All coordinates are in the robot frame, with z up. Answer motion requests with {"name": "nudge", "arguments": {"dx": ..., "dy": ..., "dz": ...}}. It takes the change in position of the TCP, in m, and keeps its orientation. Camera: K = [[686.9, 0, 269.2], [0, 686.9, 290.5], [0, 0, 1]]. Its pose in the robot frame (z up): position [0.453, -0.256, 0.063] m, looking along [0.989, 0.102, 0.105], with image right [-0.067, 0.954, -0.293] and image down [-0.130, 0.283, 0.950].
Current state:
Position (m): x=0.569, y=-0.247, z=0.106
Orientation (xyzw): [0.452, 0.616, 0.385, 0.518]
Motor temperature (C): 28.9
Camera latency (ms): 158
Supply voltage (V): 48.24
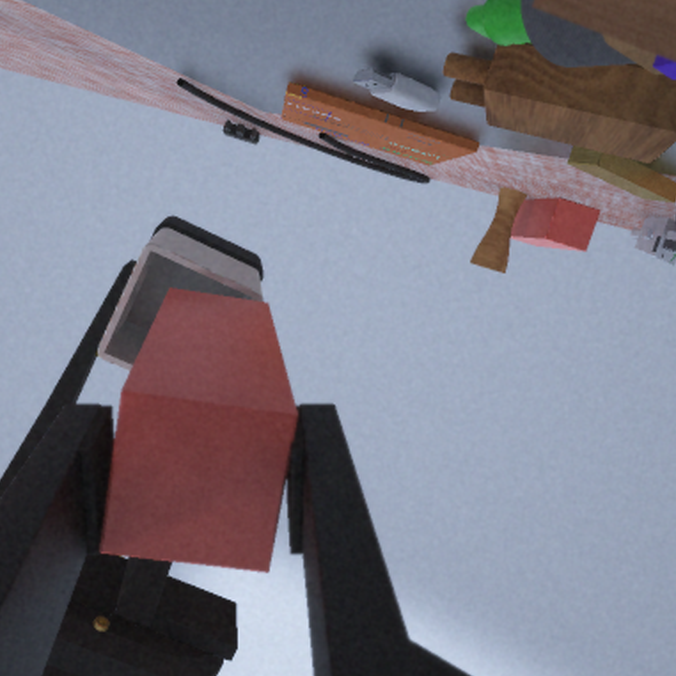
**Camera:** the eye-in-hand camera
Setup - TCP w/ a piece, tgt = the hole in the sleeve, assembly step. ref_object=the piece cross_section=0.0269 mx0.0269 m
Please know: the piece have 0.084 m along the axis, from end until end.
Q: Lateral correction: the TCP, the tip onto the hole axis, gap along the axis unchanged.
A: {"name": "nudge", "arguments": {"dx": 0.000, "dy": -0.010, "dz": -0.001}}
